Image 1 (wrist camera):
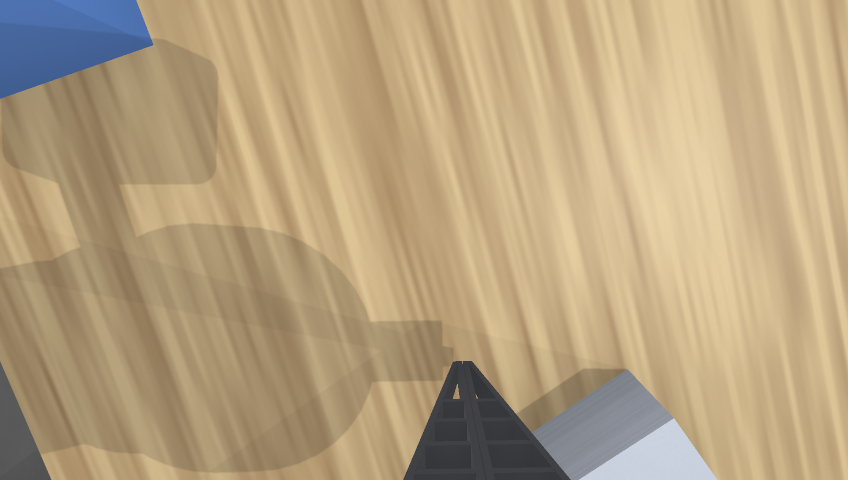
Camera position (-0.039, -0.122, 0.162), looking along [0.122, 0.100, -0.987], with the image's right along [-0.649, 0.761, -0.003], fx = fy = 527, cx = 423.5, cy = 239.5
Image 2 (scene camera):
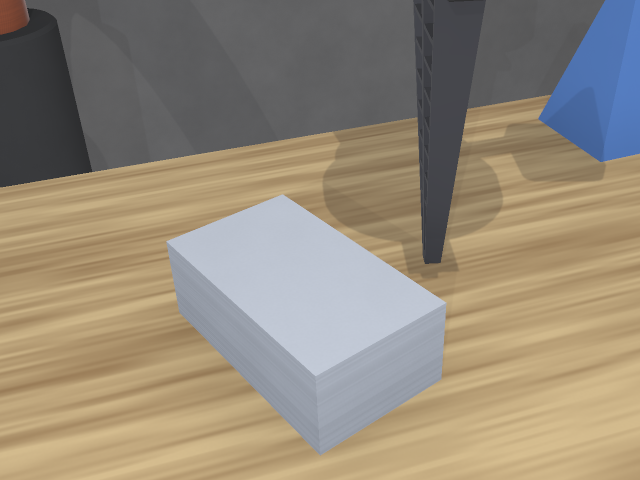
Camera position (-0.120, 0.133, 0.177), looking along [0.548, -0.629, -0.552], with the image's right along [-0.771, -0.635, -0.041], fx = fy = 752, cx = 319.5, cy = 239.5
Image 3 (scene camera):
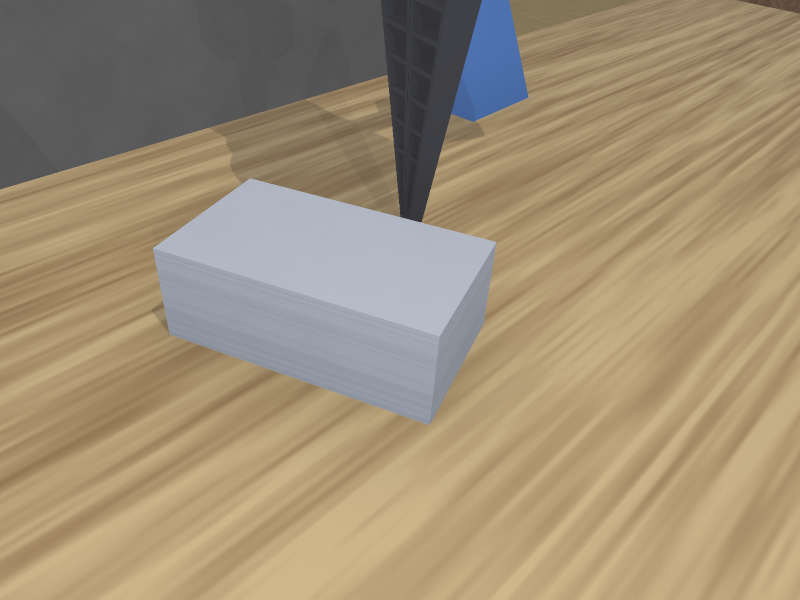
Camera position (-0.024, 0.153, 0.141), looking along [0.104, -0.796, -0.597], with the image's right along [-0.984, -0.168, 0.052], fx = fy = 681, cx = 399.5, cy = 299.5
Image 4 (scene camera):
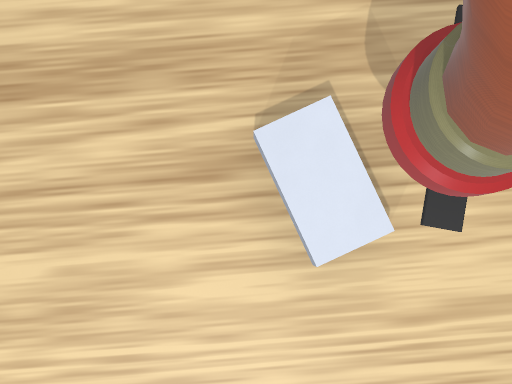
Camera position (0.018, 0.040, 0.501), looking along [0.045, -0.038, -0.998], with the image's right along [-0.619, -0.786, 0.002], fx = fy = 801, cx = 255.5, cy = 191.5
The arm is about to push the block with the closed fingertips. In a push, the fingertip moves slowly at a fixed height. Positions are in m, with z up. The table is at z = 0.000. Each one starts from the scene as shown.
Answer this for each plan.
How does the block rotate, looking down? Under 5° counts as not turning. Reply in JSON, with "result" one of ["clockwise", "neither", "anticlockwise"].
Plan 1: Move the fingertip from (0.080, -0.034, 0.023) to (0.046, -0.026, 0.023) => {"result": "neither"}
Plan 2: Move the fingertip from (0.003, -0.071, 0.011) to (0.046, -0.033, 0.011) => {"result": "anticlockwise"}
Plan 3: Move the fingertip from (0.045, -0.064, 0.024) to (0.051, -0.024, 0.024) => {"result": "anticlockwise"}
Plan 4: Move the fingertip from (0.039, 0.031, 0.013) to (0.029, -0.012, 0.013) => {"result": "clockwise"}
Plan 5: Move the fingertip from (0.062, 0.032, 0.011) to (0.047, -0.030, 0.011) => {"result": "clockwise"}
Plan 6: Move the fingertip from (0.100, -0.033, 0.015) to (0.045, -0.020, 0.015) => {"result": "neither"}
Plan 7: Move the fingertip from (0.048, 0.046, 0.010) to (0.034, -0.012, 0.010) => {"result": "clockwise"}
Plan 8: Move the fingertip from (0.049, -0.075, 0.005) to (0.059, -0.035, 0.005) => {"result": "anticlockwise"}
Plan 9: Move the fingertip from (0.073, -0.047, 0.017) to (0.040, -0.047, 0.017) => {"result": "clockwise"}
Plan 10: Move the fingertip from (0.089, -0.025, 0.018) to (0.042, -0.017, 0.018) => {"result": "neither"}
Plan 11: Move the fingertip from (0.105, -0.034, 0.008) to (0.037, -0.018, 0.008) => {"result": "neither"}
